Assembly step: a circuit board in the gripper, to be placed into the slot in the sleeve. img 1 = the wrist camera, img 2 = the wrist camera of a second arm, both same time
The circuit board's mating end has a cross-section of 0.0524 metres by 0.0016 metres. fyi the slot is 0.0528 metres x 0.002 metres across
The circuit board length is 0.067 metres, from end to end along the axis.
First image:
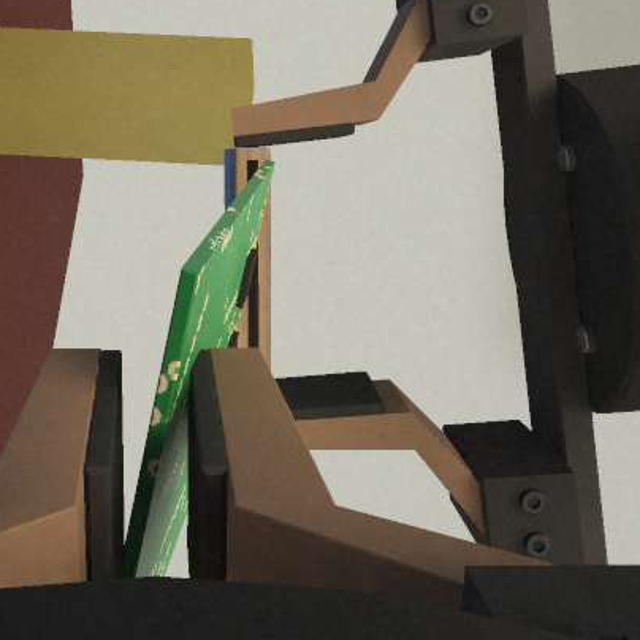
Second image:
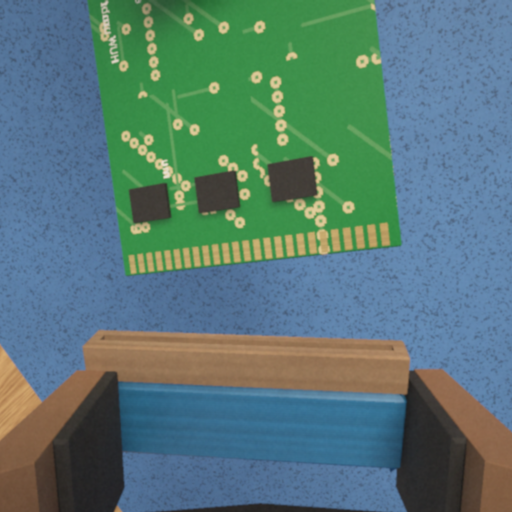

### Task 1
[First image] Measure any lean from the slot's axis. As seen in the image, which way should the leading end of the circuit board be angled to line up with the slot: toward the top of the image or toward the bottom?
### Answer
bottom

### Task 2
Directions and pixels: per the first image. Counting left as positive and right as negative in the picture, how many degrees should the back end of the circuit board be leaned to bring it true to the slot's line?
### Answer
-14°

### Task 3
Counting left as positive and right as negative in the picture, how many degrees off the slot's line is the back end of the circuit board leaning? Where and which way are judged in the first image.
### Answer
14°

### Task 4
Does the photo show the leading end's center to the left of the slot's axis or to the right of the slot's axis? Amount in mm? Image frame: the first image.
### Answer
4.3 mm left

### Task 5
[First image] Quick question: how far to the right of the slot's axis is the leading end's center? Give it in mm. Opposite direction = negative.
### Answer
-4.3

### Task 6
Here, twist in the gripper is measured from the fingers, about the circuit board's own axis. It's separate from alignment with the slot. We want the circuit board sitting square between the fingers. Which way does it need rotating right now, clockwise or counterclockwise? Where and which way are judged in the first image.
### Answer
It needs rotating counterclockwise, by 11°.

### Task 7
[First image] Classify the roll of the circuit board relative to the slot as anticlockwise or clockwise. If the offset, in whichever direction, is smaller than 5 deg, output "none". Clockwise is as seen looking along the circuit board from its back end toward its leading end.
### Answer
clockwise

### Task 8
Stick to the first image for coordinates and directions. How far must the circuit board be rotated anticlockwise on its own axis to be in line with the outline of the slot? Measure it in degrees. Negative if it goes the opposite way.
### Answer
+12

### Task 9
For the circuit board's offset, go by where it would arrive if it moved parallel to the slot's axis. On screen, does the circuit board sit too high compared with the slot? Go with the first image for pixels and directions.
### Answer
Yes

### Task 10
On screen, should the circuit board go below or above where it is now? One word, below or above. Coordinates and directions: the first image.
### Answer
below
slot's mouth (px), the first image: (253,300)
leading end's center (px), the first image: (237,308)
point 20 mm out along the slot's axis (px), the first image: (268,321)
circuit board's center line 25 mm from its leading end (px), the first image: (212,363)
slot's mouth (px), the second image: (243,342)
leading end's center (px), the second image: (250,262)
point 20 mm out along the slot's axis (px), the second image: (240,234)
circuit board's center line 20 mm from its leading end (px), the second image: (236,151)
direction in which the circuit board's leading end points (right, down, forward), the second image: [0.12, 0.99, 0.04]
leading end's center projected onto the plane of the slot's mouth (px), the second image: (252,332)
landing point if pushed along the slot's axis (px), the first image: (230,294)

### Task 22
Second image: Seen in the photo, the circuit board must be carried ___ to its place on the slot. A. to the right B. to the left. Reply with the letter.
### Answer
B

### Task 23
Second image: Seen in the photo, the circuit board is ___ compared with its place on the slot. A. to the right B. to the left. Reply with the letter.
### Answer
A
